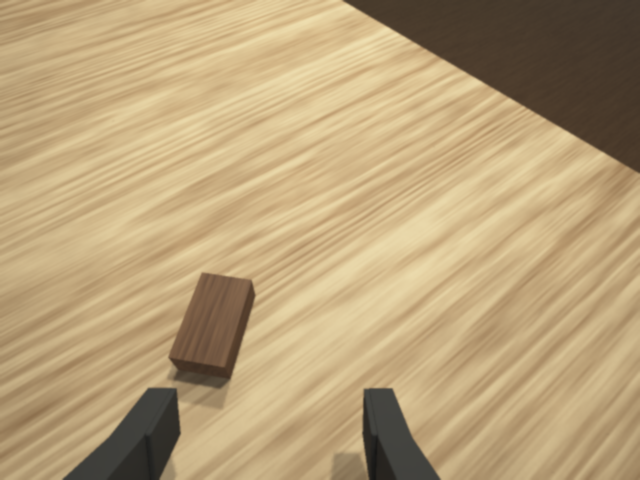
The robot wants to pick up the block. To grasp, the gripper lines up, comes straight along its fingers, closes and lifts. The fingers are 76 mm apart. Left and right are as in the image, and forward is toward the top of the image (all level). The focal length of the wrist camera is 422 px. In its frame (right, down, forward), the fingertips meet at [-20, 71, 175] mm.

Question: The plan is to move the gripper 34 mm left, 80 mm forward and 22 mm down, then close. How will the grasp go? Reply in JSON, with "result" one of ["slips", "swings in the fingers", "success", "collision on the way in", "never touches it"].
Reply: {"result": "success"}
